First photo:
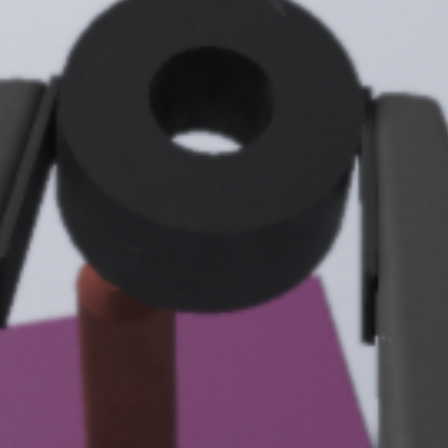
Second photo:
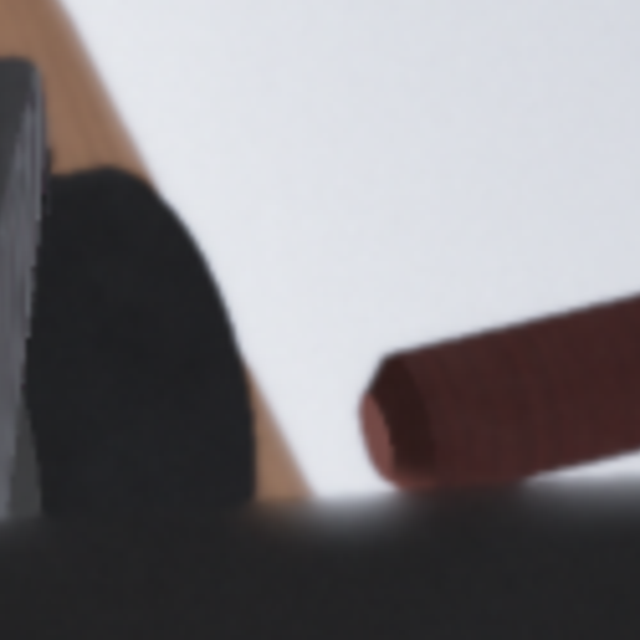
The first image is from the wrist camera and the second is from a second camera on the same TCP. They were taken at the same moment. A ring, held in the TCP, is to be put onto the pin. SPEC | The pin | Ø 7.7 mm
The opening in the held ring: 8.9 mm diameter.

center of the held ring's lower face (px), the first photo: (201, 184)
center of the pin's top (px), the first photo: (124, 268)
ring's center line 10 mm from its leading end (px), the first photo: (211, 105)
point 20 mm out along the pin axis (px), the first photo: (116, 80)
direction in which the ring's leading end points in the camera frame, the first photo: [-0.08, 0.72, 0.69]
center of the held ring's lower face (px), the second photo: (147, 389)
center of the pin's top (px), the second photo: (374, 437)
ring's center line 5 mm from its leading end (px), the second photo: (51, 411)
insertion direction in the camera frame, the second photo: [0.95, -0.16, 0.27]
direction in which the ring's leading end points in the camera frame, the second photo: [0.89, -0.11, 0.45]
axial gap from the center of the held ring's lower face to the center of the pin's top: 11.8 mm
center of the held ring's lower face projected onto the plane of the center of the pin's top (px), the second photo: (379, 335)
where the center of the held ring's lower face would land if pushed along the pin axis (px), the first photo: (202, 292)

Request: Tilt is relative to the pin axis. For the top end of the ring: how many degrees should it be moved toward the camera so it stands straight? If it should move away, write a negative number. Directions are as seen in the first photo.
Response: -10°

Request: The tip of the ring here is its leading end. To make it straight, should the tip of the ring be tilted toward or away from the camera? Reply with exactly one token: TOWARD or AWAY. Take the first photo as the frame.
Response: TOWARD

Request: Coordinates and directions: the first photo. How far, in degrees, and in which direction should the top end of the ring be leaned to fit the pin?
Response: 4° to the left

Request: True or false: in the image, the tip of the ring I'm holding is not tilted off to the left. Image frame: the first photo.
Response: False

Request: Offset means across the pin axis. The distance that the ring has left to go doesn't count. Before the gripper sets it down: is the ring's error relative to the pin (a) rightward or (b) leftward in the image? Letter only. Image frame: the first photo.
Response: a

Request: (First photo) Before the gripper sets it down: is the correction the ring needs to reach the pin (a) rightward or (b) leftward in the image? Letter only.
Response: b

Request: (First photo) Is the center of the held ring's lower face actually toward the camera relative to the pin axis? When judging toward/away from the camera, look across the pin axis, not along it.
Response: yes

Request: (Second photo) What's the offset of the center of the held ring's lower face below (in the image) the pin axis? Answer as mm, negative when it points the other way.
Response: -4.6

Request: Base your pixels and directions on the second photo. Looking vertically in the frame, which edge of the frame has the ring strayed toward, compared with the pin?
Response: The top edge
